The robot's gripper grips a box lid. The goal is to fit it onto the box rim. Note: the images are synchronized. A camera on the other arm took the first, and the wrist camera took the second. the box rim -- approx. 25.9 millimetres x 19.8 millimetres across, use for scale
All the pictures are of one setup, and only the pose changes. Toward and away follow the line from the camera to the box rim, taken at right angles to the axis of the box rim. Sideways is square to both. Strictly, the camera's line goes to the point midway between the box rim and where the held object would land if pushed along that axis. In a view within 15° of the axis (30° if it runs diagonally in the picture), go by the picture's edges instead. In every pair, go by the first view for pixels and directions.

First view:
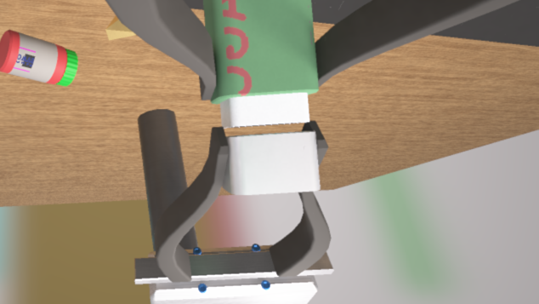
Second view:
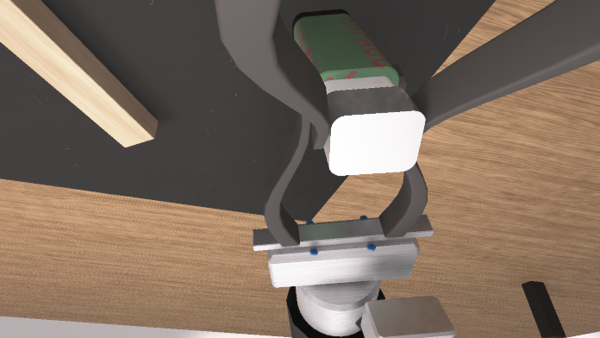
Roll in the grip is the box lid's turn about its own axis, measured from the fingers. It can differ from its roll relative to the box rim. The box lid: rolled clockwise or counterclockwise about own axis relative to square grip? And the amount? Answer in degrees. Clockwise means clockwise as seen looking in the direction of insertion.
0°

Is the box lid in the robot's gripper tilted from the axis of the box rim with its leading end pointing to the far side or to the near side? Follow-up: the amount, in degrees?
0°

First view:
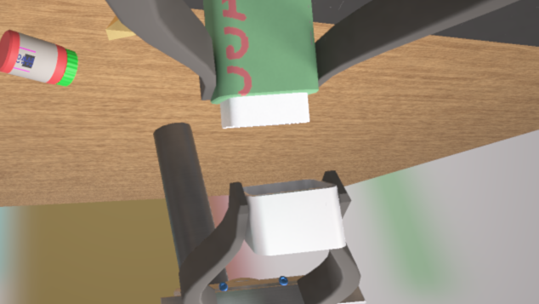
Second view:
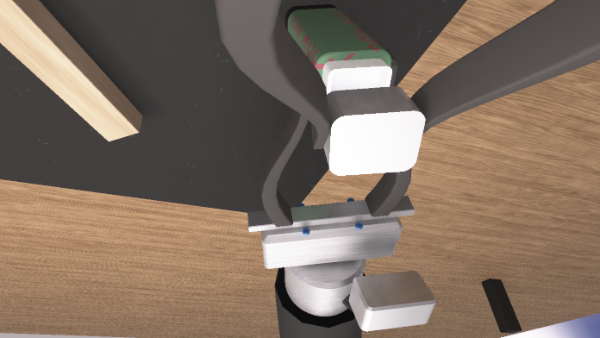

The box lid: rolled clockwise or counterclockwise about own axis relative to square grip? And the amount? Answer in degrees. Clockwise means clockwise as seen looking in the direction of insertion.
0°

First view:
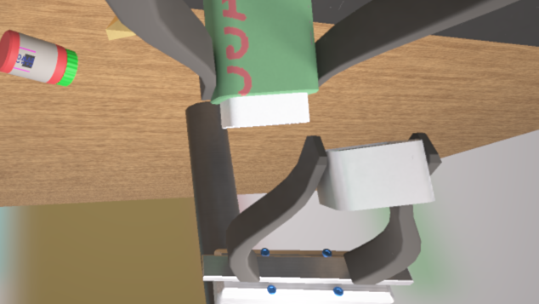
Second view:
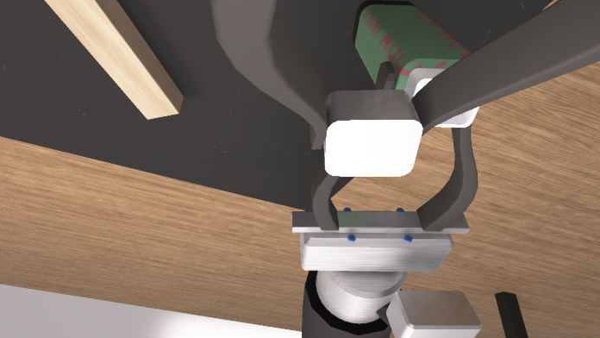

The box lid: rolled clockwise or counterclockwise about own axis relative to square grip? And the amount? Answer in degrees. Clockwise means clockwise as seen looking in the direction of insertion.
0°

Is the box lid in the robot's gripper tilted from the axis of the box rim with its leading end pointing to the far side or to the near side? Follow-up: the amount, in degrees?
2° to the far side

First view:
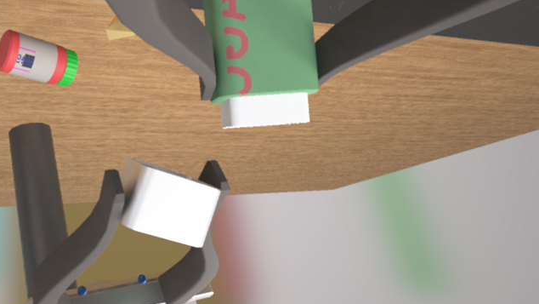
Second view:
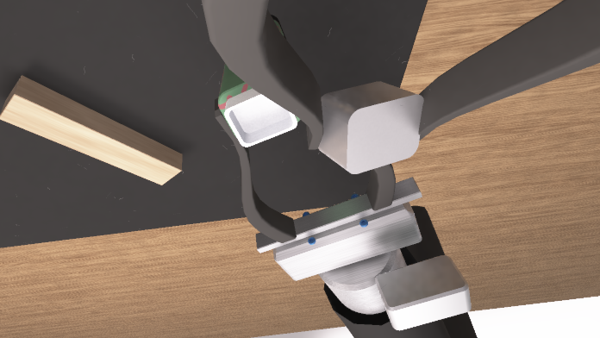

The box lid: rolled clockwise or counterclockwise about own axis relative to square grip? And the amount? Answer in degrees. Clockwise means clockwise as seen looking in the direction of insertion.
1° counterclockwise

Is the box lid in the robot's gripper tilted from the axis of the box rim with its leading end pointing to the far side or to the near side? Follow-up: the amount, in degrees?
6° to the far side

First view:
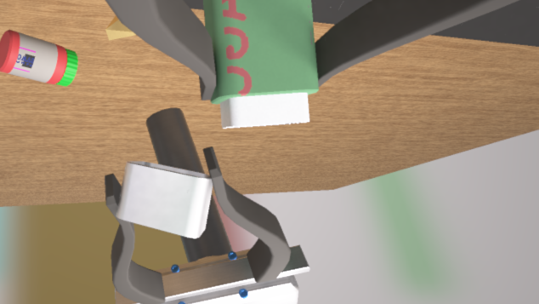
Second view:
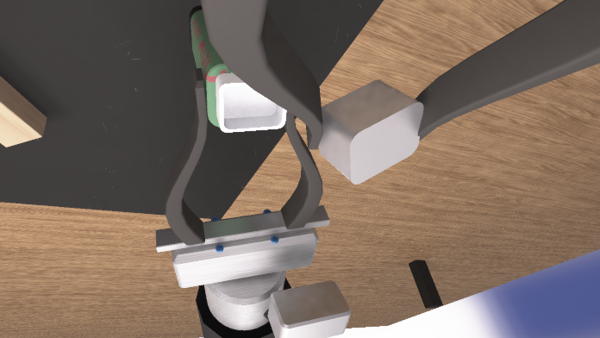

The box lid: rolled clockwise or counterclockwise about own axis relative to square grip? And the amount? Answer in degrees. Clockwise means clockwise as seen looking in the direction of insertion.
8° counterclockwise

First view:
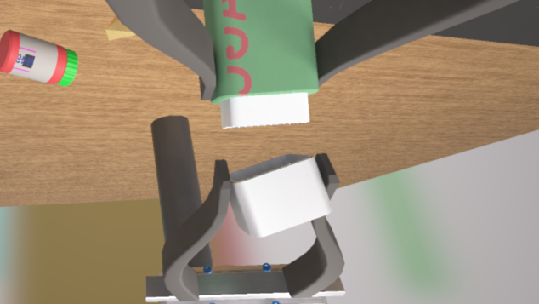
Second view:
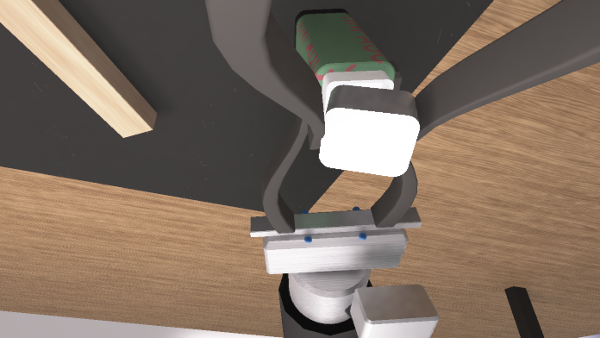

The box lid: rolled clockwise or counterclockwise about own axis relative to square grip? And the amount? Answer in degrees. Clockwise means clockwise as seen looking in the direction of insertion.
5° clockwise
